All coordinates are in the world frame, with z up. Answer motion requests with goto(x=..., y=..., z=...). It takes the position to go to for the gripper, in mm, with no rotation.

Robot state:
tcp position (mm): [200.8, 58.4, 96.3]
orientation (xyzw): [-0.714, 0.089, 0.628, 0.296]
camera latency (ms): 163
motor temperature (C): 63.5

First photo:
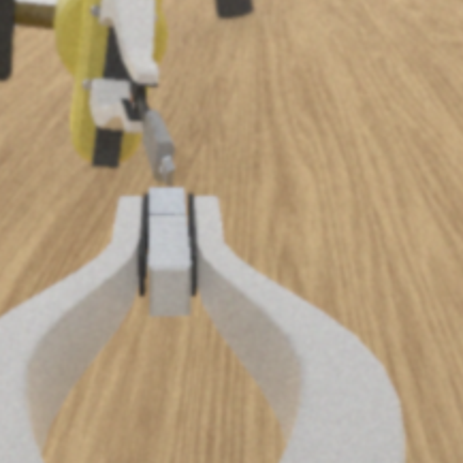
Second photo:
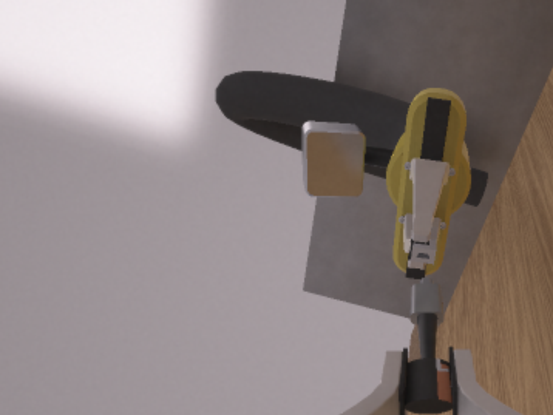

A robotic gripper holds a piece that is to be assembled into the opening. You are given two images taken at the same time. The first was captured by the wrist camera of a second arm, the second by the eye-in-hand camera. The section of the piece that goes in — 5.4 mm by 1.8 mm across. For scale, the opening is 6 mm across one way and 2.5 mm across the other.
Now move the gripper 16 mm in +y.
goto(x=200.8, y=74.4, z=96.3)
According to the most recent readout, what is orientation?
[-0.714, 0.089, 0.628, 0.296]
